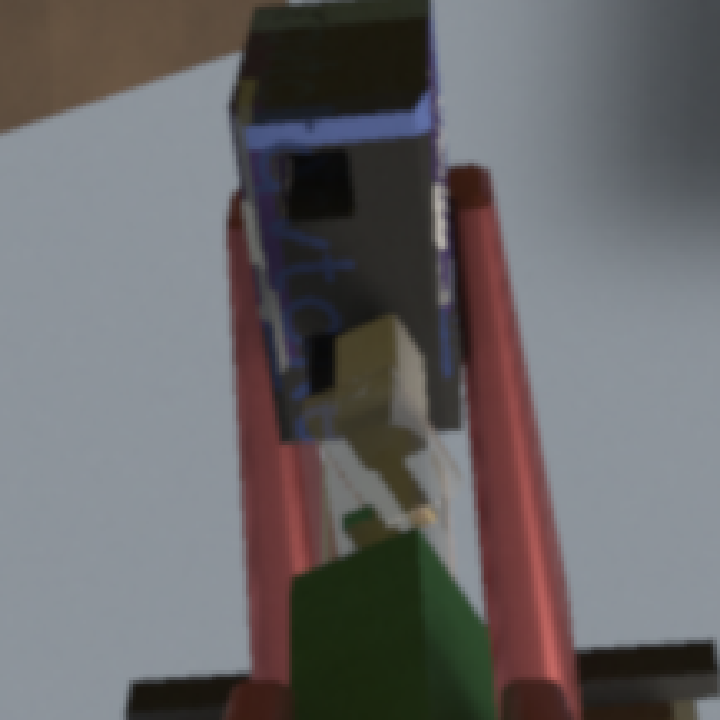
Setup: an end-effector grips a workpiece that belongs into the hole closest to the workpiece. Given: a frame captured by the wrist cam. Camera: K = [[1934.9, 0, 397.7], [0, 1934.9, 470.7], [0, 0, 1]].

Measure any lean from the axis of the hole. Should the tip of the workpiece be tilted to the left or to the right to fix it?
The tip should be tilted to the right.

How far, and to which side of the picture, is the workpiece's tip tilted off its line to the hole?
4° to the left

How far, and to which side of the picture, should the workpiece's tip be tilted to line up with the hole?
4° to the right

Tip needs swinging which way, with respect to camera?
Away from the camera.

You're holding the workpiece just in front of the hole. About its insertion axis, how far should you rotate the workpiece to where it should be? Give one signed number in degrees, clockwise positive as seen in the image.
+21°

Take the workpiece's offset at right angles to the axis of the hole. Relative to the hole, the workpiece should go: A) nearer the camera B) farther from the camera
B

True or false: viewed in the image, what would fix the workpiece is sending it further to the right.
False

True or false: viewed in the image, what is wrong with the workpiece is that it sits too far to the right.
True
